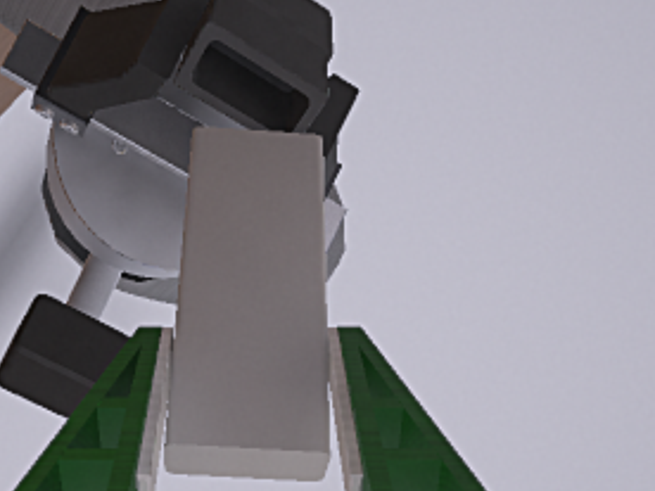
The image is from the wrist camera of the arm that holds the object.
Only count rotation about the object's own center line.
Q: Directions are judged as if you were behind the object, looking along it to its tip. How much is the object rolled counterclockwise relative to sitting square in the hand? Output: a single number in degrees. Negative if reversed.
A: -4
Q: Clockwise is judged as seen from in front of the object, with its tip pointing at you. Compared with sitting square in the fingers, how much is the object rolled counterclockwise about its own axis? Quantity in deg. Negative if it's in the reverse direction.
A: 4
